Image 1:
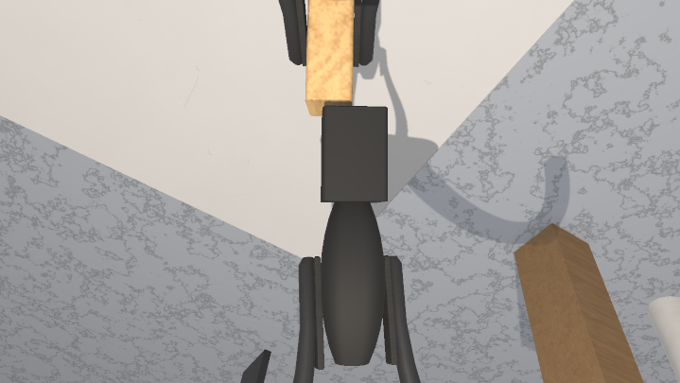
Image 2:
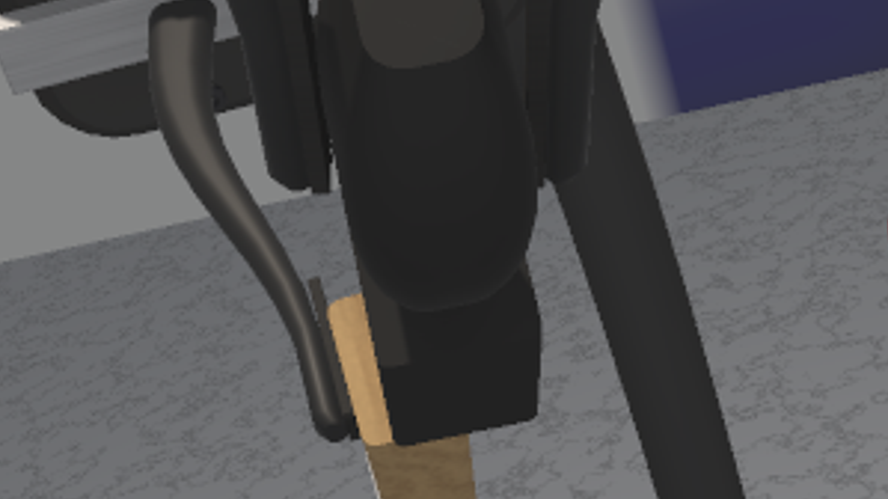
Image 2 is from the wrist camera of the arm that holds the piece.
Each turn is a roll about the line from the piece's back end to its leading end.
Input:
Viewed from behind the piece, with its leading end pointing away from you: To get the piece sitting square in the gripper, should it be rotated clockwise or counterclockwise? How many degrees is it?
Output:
Clockwise, 11°
